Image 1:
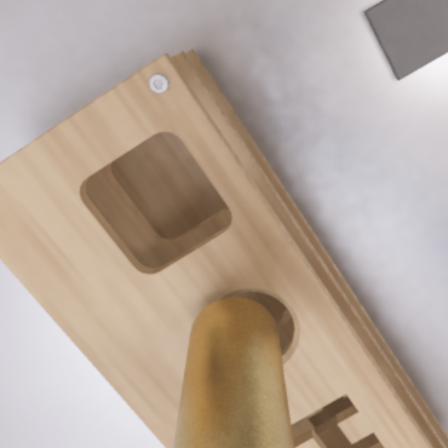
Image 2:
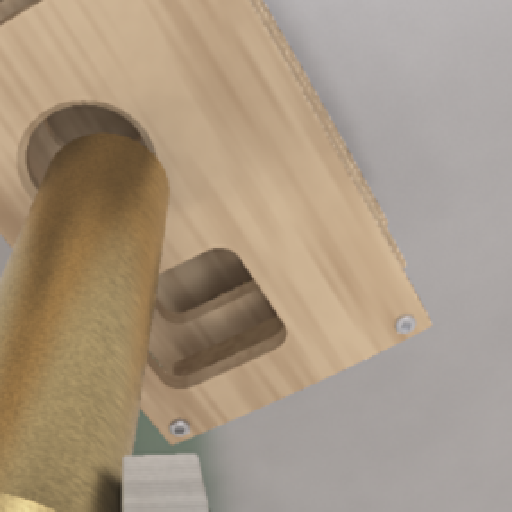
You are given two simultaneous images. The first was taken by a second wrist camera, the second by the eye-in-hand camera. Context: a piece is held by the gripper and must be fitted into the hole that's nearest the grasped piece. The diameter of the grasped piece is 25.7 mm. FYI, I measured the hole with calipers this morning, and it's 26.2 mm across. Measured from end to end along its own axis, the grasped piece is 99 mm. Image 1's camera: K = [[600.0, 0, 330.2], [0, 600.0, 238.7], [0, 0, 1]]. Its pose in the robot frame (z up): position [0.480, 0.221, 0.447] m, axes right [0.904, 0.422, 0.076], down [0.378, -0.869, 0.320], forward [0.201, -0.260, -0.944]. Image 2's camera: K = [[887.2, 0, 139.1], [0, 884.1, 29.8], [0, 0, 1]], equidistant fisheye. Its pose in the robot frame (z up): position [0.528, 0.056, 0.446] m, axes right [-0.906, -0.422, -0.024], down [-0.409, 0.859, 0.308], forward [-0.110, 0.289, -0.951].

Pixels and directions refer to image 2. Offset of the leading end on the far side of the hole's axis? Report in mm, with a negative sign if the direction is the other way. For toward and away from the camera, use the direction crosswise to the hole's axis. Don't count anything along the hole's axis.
1.6
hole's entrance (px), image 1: (251, 332)
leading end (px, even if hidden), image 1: (234, 334)
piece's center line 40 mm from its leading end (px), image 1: (234, 415)
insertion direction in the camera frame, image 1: [-0.08, -0.32, 0.94]
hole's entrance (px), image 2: (86, 165)
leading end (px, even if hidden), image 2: (108, 185)
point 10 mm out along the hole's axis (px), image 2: (82, 187)
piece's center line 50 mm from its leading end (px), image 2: (67, 330)
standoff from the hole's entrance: 4.8 mm
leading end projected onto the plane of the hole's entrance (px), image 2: (109, 175)
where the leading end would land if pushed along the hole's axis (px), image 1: (235, 326)
